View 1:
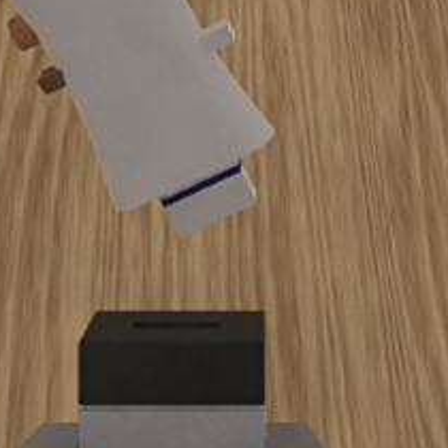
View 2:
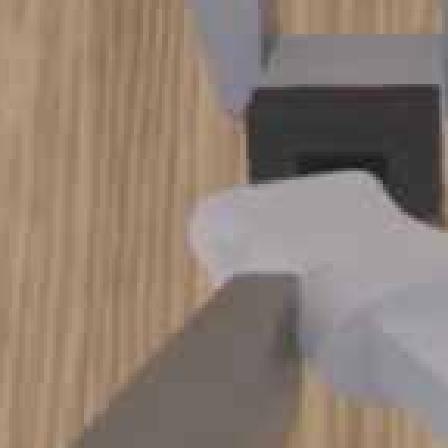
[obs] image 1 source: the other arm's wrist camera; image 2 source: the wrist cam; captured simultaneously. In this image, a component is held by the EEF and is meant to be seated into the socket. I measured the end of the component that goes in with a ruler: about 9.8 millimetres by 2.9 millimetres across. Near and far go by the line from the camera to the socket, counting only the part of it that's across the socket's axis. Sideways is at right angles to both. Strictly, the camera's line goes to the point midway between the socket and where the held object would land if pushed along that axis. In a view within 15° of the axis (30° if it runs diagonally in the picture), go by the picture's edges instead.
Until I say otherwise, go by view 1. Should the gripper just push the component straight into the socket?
Not yet. Swing the component's rear end 27° right and 10° away from the camera, pivoting on its tip. Move the component 5.1 mm left and 2.3 mm away from the camera. Then push it straight in.
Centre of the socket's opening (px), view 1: (176, 324)
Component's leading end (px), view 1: (219, 216)
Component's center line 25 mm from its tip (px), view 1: (117, 26)
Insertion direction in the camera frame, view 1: [0.00, 1.00, 0.09]
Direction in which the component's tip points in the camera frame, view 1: [0.44, 0.86, 0.27]
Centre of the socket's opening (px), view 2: (341, 169)
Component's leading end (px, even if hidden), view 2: (272, 206)
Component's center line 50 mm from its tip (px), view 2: (445, 332)
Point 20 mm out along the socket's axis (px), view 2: (314, 252)
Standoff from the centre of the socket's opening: 13.3 mm
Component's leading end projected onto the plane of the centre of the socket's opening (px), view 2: (293, 154)
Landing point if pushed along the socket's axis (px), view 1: (219, 328)

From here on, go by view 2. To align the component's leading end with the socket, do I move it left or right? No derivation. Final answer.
Right

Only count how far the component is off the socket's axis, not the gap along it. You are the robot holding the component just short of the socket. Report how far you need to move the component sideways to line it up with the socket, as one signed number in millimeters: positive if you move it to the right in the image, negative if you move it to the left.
+5.6 mm

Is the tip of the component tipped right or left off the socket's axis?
Left

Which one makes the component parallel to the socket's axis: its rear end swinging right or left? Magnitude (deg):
Left, 20°
